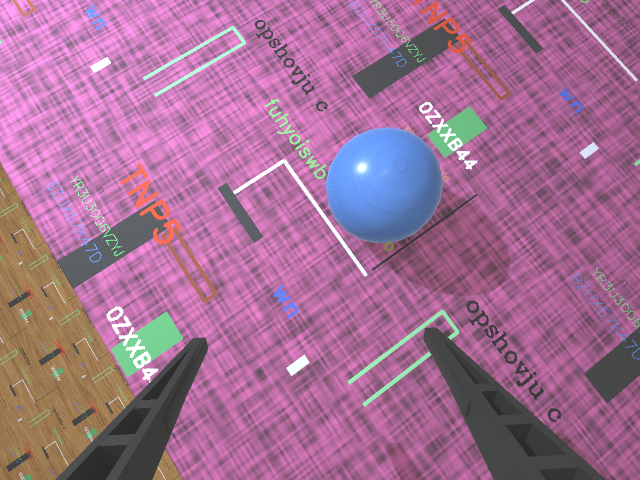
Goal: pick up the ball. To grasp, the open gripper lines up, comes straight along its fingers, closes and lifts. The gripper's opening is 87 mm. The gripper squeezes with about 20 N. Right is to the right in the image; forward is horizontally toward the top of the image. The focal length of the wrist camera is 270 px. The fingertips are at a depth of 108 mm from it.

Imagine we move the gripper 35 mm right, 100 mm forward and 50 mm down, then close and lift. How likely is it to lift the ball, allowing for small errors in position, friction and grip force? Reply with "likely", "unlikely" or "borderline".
borderline

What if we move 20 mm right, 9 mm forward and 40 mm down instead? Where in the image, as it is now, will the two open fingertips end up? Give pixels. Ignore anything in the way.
(273, 308) and (429, 302)

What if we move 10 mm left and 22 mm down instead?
(204, 332) and (385, 324)
